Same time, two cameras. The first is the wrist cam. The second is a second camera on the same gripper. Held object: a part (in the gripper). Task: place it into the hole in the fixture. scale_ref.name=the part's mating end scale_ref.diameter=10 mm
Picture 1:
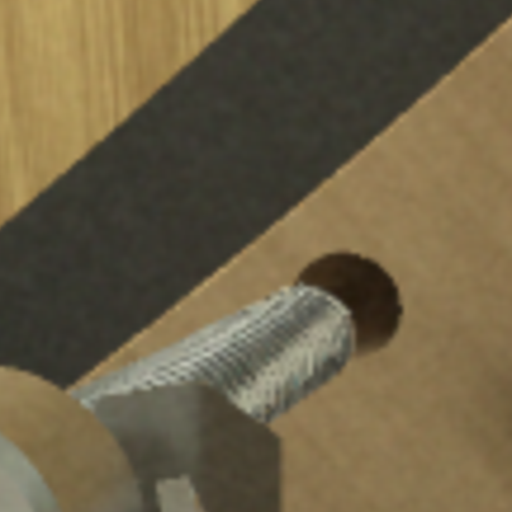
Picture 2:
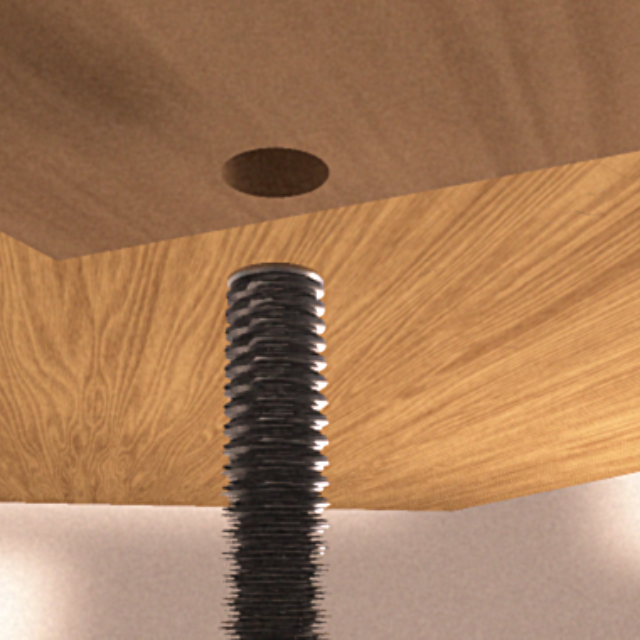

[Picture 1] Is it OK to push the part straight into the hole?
Yes. It's lined up and straight, so slide it straight in.
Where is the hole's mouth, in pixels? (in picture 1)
[345, 306]
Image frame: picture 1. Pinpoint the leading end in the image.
[305, 334]
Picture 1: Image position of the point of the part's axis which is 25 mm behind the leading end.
[196, 399]
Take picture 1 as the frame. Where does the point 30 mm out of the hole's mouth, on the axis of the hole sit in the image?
[229, 378]
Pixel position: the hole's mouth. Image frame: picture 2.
[275, 174]
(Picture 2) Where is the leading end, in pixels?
[275, 278]
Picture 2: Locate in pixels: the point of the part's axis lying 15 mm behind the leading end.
[275, 431]
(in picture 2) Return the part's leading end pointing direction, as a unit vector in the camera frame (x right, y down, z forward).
[0.00, -0.92, 0.39]
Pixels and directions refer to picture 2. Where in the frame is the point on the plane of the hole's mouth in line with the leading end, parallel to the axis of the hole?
[275, 173]
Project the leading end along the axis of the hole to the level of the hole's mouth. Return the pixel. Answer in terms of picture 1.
[346, 308]
